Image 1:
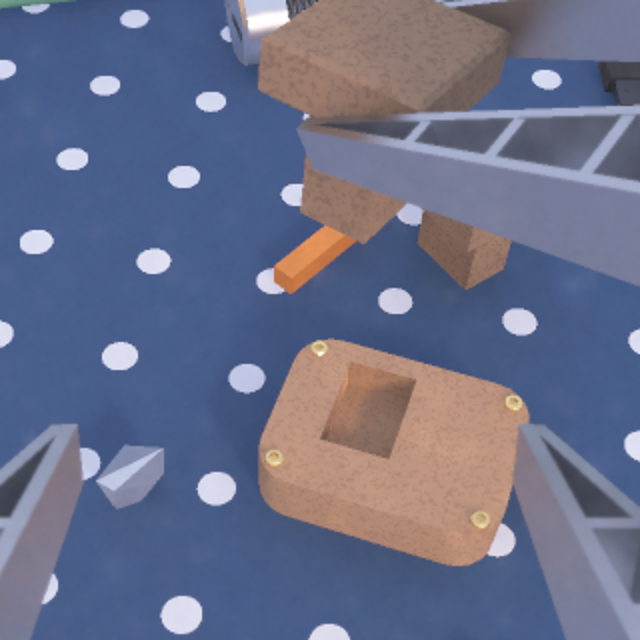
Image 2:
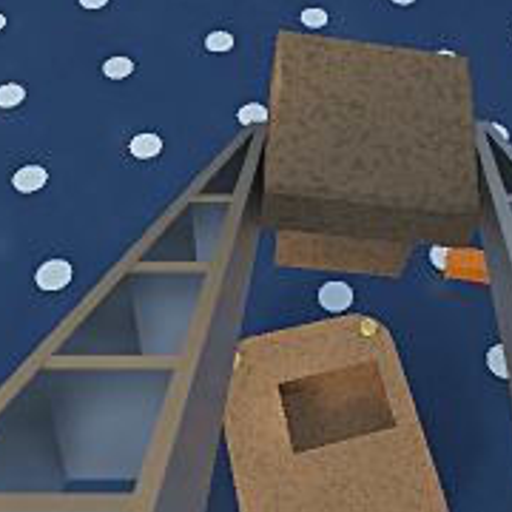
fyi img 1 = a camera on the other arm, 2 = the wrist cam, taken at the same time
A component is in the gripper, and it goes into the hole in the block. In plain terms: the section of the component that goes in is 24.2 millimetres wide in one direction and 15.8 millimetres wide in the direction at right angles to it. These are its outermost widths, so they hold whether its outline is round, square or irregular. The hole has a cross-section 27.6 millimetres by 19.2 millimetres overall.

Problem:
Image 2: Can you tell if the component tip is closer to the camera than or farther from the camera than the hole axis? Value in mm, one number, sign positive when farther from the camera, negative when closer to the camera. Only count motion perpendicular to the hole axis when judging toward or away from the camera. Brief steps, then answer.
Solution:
Image 2: tip at (338, 236), hole at (336, 404)
Image 1: tip at (362, 200), hole at (369, 408)
Let g be the gap along the axis, d the offset away from image 2's camera, and s the offset to the right in image 2
s ≈ -2.8 mm
In image 2 it looks 31.8 mm out along the axis: 0.34 g + 0.94 d + 0.02 s = 31.8
In image 1 it looks 43.4 mm out along the axis: 0.58 g + 0.4 d + 0.71 s = 43.4
Solving: g = 73.1 mm, d = 7.4 mm
Answer: 7.4

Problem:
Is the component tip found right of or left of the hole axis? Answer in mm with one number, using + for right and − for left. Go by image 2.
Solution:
-2.8

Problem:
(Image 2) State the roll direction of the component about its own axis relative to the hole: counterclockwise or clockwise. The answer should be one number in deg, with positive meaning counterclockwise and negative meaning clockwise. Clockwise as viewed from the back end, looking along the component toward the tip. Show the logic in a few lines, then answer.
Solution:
Across its tip, its midline runs from (276, 229) to (398, 242)
Matched to the hole, that would run from (278, 245) to (395, 228)
So it's rolled about 16° clockwise
Answer: -16

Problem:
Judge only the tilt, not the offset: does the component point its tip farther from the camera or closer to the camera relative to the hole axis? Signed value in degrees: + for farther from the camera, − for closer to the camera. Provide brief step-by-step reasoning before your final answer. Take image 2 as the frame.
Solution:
Tip at (338, 236)
30 mm back along its center line: (368, 142)
If it were straight, that would be at (344, 143)
The difference has a component of 3.5 px farther from the camera
At about 4.71 px/mm, that's 3.5 / 4.71 = 0.7 mm
Its back end leans asin(0.7 / 30) = 1° that way, so its tip points closer to the camera
Answer: -1

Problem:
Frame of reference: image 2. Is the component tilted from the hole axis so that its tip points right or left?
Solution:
left

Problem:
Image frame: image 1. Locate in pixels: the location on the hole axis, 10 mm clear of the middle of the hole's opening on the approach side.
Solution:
(372, 386)

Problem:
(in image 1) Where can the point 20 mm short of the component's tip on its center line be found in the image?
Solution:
(376, 116)

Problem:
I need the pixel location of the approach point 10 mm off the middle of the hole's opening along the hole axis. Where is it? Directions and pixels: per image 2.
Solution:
(337, 390)

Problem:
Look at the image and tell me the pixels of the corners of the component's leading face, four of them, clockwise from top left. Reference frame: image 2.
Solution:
(279, 196), (397, 209), (399, 277), (274, 265)

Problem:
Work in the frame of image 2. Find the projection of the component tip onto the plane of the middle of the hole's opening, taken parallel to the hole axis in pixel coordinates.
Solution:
(328, 377)

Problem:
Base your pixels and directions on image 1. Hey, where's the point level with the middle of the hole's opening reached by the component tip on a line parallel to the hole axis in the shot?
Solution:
(341, 401)
